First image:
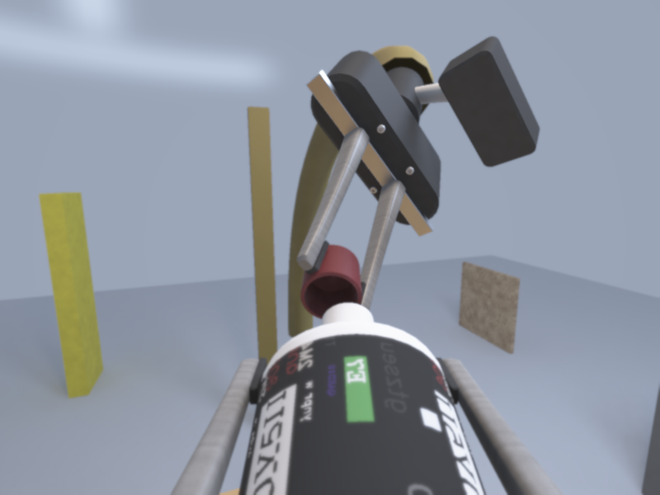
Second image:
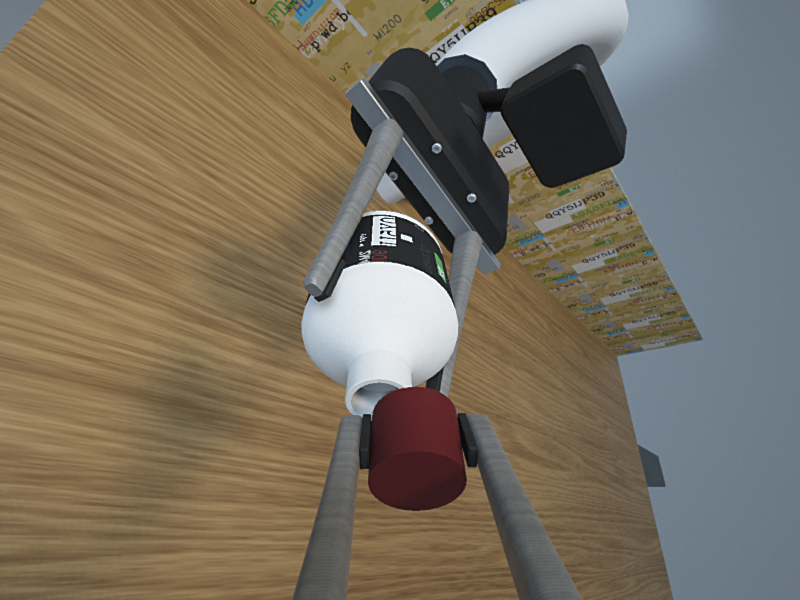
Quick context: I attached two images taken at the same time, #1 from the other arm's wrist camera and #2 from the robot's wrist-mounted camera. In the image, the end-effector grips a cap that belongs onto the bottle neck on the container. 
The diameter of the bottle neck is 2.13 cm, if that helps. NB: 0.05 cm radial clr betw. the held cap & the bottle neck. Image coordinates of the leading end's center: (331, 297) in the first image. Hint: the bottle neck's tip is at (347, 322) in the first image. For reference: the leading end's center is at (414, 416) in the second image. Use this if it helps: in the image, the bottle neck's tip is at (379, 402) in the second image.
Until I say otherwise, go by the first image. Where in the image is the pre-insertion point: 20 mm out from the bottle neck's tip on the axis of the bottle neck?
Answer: (345, 292)
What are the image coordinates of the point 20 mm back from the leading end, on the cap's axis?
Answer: (332, 270)
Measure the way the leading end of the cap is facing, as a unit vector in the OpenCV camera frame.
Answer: [-0.03, 0.49, -0.87]
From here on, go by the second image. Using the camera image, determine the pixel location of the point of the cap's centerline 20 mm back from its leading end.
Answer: (417, 476)
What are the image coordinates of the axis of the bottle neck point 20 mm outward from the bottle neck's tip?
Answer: (377, 459)
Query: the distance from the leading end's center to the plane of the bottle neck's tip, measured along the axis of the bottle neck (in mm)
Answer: 6 mm
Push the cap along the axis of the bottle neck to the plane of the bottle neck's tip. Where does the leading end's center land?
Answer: (413, 402)
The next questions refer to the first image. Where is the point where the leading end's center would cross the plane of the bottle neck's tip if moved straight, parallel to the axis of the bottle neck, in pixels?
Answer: (331, 306)
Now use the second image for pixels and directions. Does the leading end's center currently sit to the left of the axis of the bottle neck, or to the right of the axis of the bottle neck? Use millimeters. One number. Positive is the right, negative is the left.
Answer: 11
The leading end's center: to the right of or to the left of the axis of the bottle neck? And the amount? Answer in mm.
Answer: Right, 11 mm
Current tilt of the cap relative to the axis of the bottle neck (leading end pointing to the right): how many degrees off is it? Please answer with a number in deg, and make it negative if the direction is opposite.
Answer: 1
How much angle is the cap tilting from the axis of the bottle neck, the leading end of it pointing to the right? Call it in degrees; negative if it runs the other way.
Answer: 1
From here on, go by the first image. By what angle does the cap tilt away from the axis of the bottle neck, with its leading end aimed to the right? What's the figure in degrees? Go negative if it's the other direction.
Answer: -2
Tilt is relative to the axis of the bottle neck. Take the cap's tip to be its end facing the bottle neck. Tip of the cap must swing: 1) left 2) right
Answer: 2
